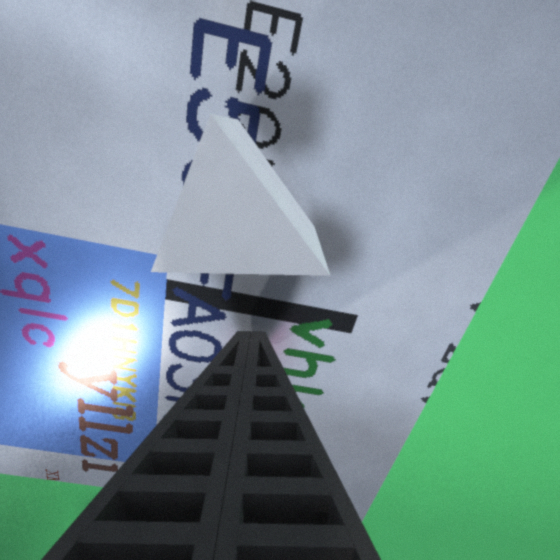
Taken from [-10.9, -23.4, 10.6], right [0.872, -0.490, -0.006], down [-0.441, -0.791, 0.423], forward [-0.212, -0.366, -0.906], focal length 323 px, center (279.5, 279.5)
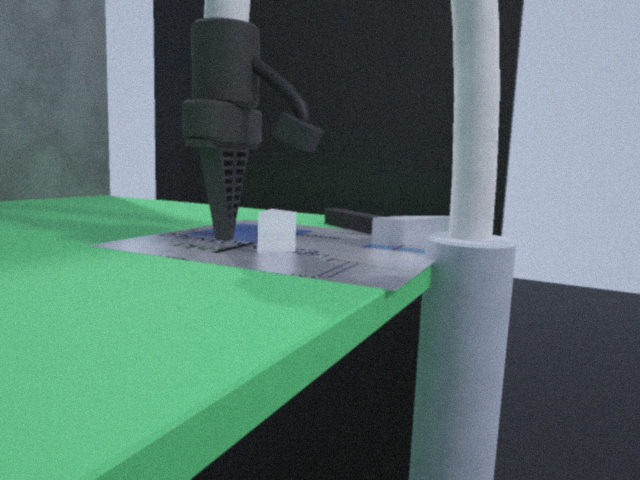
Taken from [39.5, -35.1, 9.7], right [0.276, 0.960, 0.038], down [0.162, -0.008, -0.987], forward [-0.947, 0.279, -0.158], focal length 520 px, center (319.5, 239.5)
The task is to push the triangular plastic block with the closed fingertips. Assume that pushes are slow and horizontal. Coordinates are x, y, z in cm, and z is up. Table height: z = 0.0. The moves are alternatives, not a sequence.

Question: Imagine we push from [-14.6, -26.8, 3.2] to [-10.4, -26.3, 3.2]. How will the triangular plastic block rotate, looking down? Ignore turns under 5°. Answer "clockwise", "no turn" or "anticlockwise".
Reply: anticlockwise

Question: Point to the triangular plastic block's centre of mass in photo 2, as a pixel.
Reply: [275, 230]

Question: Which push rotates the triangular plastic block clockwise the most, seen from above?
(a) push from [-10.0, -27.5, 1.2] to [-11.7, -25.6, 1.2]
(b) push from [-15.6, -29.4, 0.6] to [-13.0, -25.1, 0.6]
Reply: (a)
